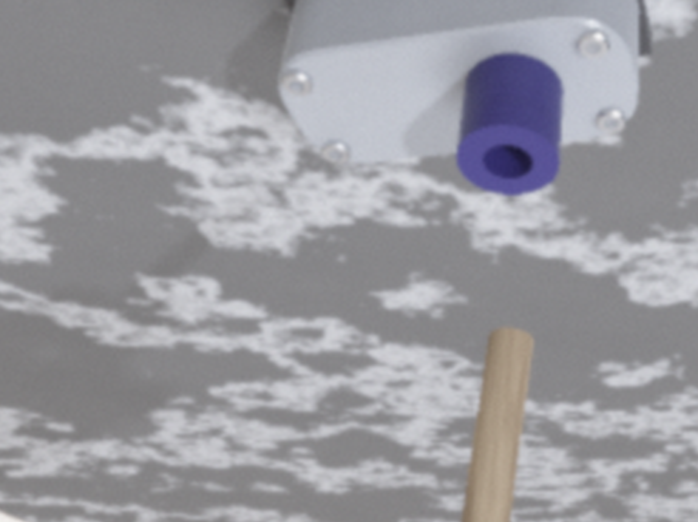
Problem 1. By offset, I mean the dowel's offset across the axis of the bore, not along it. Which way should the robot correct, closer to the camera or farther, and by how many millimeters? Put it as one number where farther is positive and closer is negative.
+11.5 mm
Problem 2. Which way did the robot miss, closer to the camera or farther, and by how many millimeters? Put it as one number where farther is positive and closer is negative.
-11.5 mm
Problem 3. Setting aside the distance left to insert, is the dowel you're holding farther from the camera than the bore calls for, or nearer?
Nearer
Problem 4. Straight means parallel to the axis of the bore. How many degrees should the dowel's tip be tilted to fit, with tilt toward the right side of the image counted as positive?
-3°
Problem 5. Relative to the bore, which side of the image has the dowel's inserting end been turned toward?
Right
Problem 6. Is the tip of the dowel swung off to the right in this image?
Yes.
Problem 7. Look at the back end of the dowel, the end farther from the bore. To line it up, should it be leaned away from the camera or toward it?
Toward it
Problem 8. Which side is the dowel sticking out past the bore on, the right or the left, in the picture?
right
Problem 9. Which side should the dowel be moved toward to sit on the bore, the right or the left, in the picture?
left
